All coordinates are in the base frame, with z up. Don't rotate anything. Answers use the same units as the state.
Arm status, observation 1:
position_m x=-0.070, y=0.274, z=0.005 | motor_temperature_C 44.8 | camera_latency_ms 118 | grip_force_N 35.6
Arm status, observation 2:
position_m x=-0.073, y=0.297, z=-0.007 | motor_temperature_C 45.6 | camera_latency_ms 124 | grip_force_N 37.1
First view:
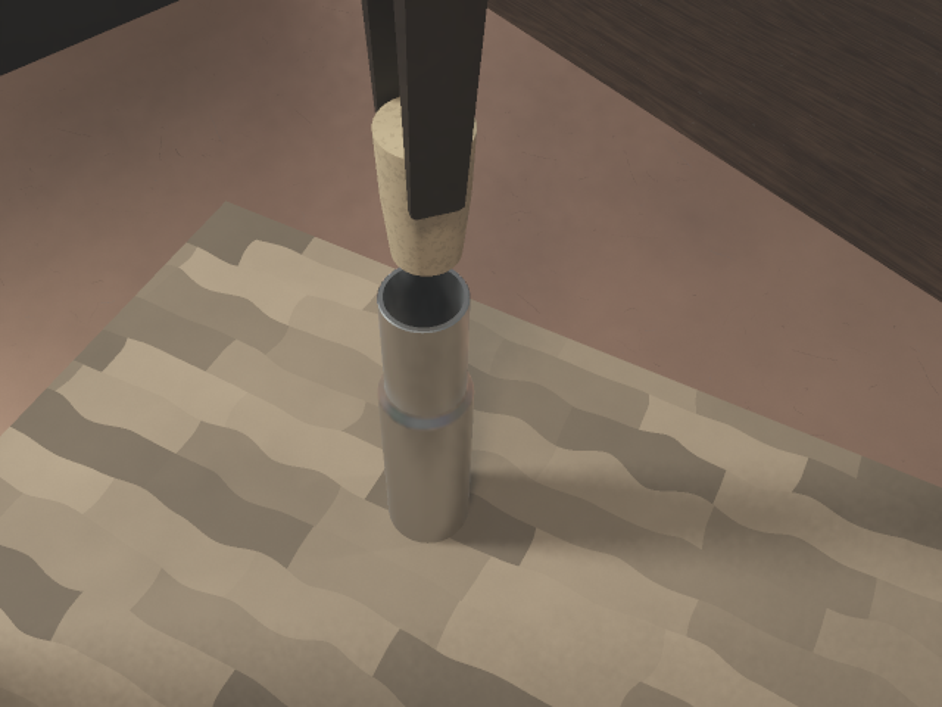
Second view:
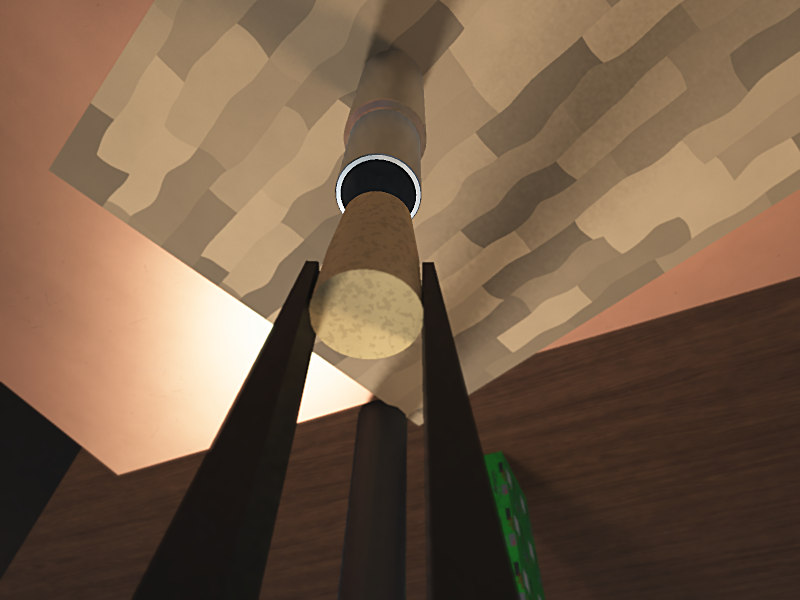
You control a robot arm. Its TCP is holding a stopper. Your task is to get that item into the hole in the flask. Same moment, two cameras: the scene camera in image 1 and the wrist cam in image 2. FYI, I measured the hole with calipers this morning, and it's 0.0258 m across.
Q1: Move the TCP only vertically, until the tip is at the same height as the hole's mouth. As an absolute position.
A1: x=-0.073, y=0.297, z=-0.029
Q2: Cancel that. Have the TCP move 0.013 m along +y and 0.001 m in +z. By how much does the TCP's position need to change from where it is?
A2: x=0.000, y=0.013, z=0.001
